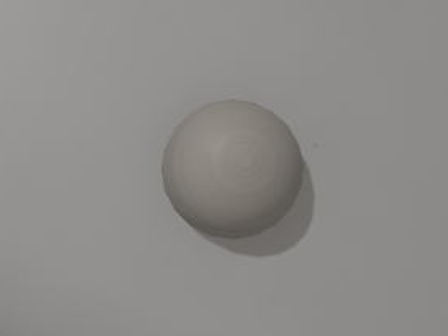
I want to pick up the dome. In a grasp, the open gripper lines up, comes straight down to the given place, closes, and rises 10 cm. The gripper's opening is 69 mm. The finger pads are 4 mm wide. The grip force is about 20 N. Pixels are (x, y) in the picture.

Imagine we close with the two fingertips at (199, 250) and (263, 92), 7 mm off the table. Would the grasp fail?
No.
